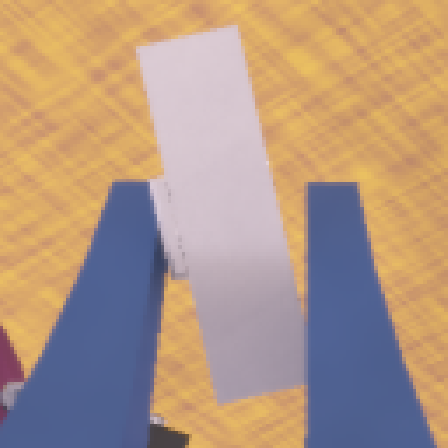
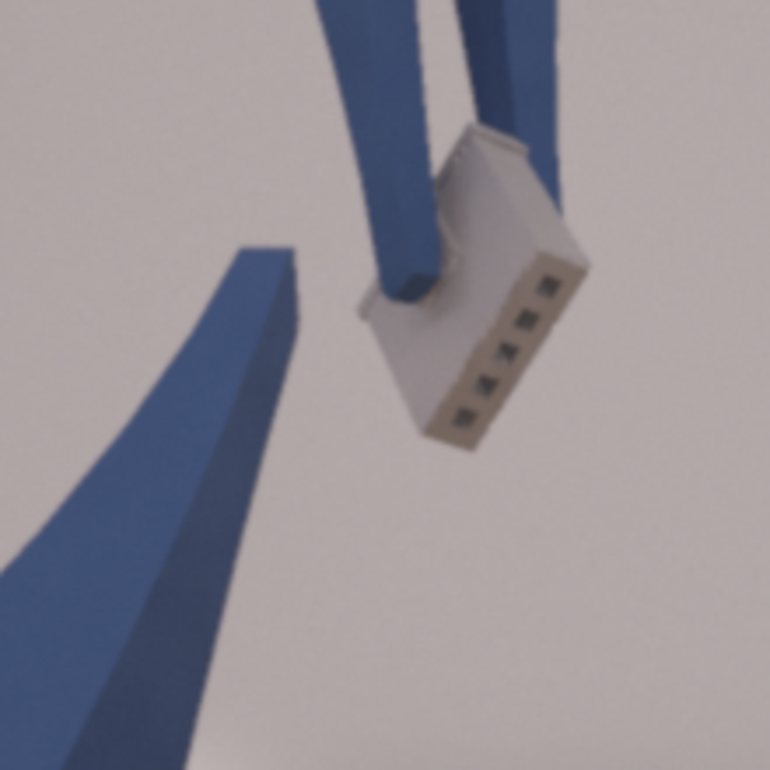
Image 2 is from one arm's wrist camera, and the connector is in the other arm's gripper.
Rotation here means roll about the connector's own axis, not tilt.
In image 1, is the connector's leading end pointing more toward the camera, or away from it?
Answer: away
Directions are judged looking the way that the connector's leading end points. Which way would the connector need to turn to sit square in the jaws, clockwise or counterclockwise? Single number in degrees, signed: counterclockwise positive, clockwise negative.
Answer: -13.0
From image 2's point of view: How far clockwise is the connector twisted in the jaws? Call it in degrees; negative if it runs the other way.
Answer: 13.0
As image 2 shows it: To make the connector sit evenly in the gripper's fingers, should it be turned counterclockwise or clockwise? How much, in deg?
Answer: counterclockwise, 13.0°
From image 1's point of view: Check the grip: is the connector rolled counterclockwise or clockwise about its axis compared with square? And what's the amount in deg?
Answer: counterclockwise, 13.0°
